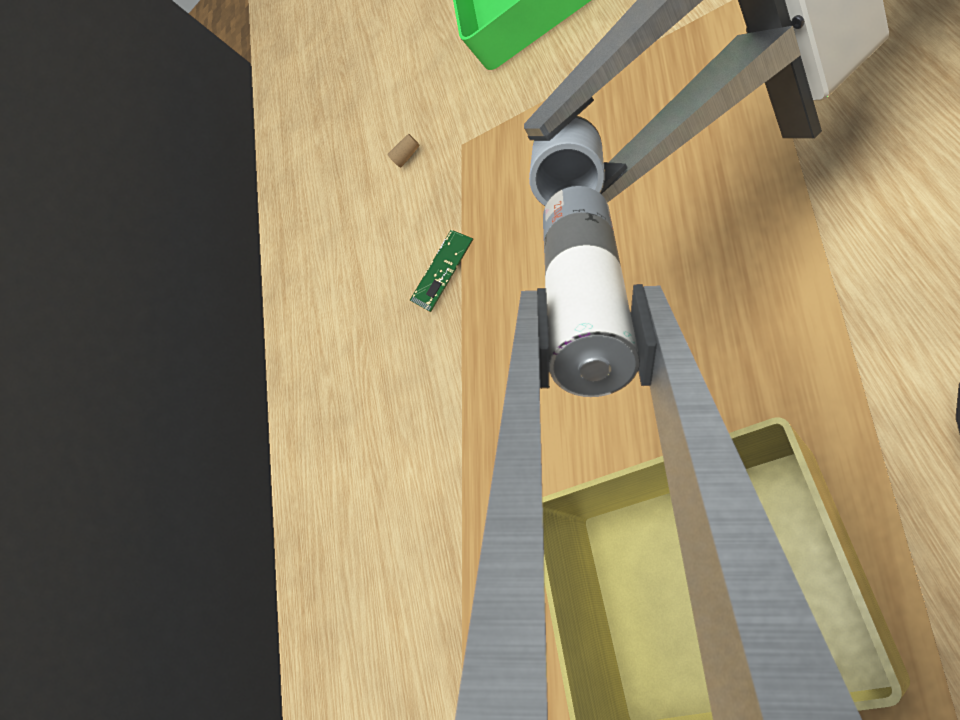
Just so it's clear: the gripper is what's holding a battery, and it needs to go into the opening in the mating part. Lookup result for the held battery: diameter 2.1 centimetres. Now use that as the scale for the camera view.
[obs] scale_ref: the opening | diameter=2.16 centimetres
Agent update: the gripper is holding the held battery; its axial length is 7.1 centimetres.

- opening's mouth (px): [566, 179]
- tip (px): [576, 216]
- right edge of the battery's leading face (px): [609, 214]
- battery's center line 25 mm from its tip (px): [581, 260]
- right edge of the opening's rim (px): [598, 178]
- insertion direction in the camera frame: [0.10, -0.68, 0.73]
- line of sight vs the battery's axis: 30°
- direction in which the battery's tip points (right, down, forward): [0.04, -0.68, 0.73]
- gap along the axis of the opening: 0.0264 m
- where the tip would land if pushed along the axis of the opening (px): [575, 178]
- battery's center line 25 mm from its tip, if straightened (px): [576, 259]
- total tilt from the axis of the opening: 3°
